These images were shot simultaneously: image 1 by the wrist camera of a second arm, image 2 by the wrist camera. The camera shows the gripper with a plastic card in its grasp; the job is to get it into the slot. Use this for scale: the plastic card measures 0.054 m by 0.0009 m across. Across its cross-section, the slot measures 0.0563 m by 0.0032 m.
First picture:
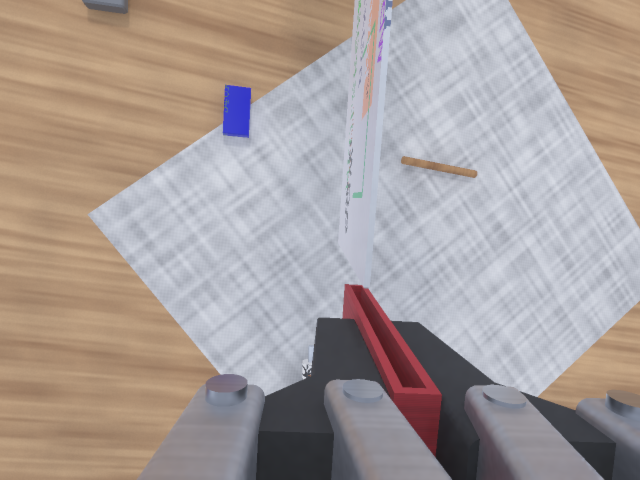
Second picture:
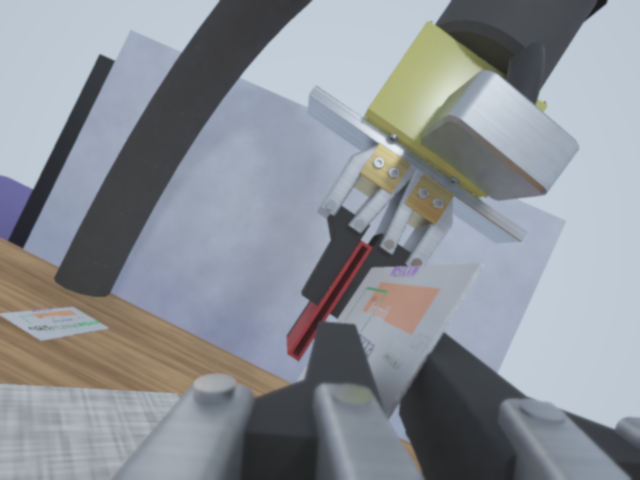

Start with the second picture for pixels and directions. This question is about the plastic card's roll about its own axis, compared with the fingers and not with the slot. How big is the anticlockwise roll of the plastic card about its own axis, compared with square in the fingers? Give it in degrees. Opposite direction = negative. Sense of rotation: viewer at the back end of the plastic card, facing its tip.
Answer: -30
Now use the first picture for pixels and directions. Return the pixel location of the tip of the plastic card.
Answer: (348,259)
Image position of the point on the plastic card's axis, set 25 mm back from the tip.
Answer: (357,143)
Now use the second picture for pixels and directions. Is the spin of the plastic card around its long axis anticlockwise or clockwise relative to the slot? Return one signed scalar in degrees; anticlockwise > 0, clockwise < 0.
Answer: -1
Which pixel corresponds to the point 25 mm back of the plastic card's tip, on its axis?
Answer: (346,333)
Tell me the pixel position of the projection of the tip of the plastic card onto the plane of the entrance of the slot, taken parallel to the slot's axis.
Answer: (332,319)
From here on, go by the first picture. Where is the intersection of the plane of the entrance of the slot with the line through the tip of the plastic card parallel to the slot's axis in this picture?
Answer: (345,307)
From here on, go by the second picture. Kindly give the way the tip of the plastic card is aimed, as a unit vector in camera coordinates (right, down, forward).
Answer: [-0.10, 0.08, 0.99]
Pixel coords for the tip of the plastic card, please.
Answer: (336,323)
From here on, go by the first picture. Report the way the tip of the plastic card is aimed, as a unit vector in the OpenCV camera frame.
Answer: [-0.06, 0.99, 0.11]
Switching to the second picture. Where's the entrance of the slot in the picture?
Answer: (330,299)
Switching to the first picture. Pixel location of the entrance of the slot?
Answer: (374,318)
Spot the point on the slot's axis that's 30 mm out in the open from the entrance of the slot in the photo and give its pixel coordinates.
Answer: (386,170)
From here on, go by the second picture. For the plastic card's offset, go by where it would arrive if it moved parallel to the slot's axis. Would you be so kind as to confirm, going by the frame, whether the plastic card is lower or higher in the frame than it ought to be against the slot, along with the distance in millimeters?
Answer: Lower, 8.6 mm
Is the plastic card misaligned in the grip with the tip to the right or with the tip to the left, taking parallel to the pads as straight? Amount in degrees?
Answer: 5° left
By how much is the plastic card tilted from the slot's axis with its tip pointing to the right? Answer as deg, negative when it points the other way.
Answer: 0
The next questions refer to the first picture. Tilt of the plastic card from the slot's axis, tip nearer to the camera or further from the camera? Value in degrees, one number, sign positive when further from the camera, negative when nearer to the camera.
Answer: 0
